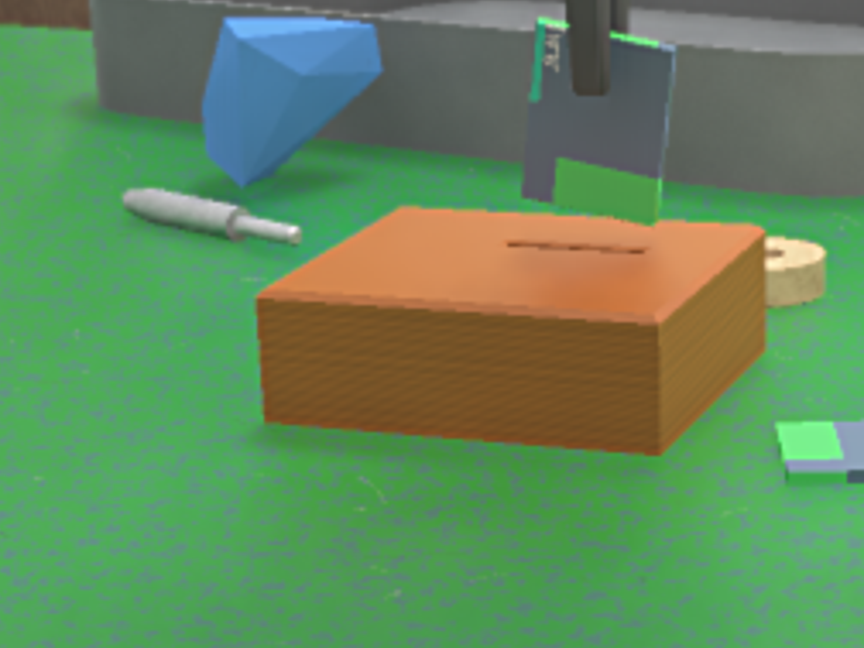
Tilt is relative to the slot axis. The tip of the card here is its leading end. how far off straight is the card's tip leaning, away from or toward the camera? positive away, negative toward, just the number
+12°
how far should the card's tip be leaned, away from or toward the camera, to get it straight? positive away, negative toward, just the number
-12°
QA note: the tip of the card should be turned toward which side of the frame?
Right
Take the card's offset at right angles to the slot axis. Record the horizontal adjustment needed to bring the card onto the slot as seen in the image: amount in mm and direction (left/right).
2.7 mm left
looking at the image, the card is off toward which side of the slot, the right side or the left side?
the right side
